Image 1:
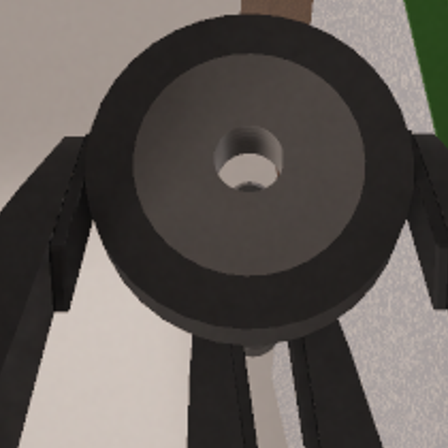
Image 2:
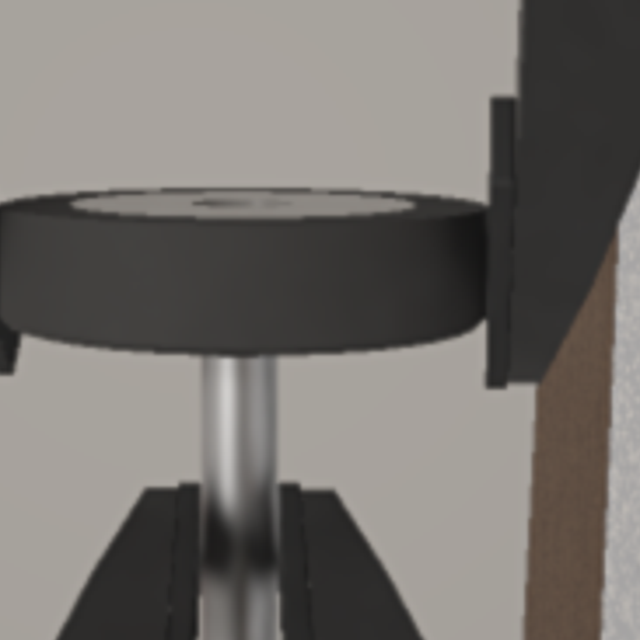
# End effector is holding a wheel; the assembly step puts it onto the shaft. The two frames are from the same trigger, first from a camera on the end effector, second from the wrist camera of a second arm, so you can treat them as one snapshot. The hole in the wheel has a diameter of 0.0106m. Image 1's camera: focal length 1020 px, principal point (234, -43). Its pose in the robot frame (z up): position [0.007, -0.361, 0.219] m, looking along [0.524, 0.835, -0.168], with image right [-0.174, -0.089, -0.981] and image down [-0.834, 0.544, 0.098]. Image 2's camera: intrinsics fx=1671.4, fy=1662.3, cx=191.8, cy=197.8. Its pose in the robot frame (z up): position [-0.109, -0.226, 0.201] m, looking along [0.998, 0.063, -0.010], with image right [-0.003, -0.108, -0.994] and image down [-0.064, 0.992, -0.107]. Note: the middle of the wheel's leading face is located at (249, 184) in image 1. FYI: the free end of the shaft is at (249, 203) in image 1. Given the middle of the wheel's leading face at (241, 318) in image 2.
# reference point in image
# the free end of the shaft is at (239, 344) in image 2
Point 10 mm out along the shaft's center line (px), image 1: (249, 182)
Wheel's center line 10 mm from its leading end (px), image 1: (249, 162)
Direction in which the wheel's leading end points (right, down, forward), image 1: [0.02, 0.52, 0.85]
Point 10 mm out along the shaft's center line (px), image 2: (238, 247)
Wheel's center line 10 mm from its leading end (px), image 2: (242, 222)
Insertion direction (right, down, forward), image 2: [0.00, 1.00, 0.06]
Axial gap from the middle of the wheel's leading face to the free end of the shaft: 2.4 mm
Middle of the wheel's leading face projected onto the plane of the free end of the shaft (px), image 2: (241, 341)
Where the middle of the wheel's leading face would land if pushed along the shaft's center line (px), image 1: (249, 189)
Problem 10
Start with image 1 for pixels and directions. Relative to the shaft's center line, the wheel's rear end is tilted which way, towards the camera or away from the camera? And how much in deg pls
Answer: Towards, 0.3°
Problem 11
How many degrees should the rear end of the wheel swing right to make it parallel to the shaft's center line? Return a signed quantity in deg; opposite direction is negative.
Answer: -0.3
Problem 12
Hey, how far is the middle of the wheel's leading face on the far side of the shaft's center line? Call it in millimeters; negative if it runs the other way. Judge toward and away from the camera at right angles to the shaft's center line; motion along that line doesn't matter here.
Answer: +2.3
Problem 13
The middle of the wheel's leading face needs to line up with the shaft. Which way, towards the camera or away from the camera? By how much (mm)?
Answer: Towards, 2.3 mm
